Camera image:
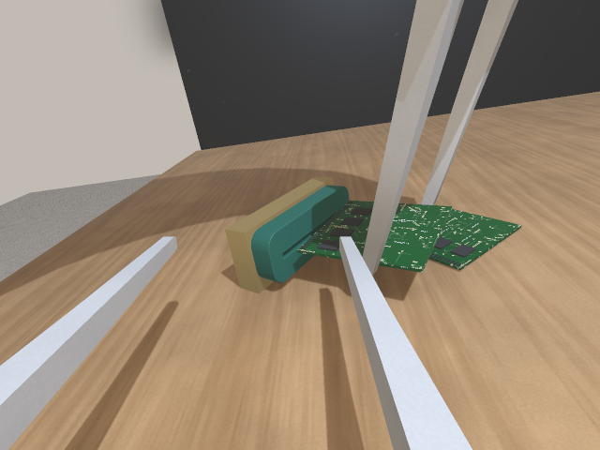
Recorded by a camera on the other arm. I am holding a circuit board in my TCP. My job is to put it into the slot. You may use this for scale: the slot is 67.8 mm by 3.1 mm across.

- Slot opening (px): (318, 229)
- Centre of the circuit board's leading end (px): (326, 223)
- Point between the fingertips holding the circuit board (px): (400, 237)
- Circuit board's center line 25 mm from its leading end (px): (366, 227)
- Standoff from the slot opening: 4.6 mm
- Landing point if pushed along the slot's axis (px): (319, 222)
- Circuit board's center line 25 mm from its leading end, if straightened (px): (365, 228)
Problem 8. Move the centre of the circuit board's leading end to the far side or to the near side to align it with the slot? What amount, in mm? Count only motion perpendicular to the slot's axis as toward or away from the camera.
1.0 mm to the near side
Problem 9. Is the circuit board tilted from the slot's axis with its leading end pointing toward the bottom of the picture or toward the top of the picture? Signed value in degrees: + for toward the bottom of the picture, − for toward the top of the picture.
2
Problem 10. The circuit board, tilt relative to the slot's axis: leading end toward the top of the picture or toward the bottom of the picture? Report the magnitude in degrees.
2 deg down
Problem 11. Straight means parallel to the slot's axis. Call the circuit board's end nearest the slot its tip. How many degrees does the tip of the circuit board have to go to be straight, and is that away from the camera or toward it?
3°, away from the camera
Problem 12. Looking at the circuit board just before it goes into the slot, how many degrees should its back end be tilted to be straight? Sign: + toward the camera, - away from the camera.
+3°
